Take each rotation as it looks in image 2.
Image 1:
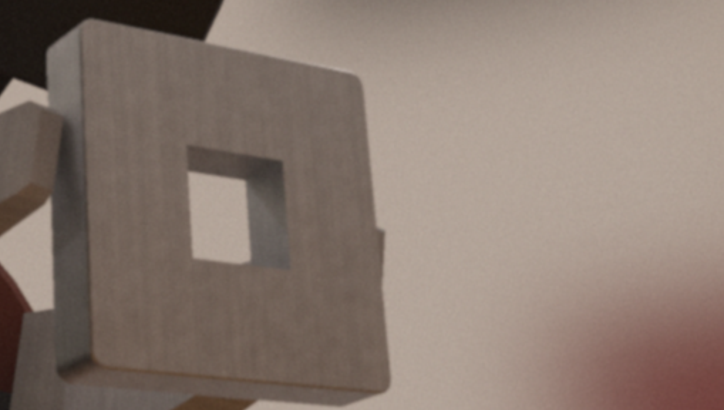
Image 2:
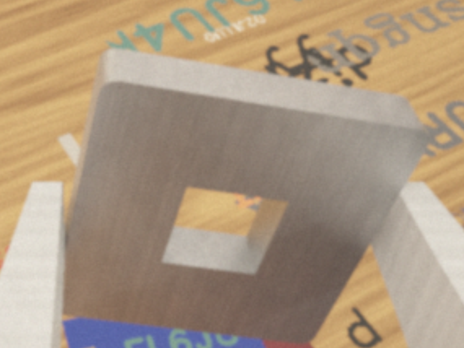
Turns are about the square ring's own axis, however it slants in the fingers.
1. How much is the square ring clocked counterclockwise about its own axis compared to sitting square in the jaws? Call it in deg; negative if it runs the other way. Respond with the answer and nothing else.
-10

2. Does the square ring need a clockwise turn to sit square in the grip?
no
